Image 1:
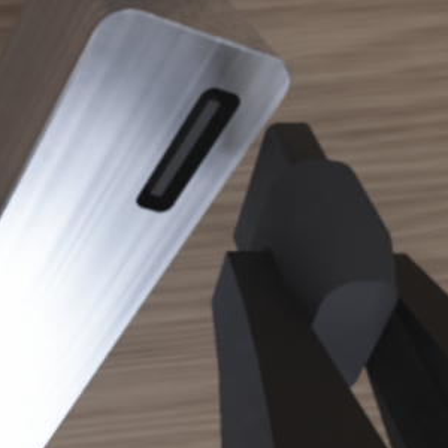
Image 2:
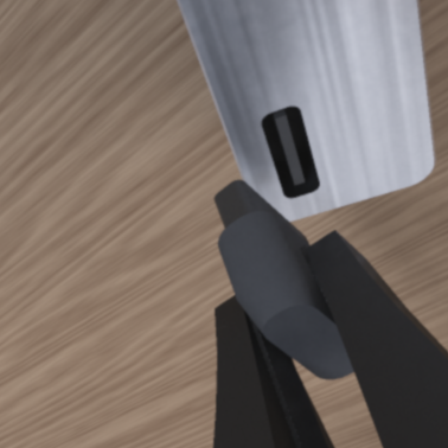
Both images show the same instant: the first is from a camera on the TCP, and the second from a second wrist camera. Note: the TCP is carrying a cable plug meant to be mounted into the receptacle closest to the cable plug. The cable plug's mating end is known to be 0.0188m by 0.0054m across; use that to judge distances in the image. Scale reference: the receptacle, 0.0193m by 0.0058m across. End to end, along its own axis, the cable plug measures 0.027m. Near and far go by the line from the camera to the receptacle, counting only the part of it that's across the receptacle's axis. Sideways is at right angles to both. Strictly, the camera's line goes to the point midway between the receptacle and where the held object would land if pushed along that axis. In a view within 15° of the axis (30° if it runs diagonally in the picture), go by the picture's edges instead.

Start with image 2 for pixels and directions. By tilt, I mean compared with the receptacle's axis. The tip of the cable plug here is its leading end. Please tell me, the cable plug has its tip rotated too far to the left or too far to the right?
Too far to the left.
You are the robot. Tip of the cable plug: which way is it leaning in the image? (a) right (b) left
b
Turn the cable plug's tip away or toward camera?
toward
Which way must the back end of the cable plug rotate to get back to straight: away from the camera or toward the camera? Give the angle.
Away from the camera, 5°
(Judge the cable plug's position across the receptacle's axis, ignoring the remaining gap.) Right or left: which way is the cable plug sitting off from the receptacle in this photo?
left
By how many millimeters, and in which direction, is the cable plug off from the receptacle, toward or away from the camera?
3 mm away from the camera
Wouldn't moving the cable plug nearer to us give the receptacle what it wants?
Yes
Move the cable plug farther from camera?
No
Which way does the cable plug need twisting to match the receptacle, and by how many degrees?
Clockwise, 21°
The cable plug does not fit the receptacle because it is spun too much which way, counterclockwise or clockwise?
counterclockwise
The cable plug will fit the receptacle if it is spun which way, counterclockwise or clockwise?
clockwise
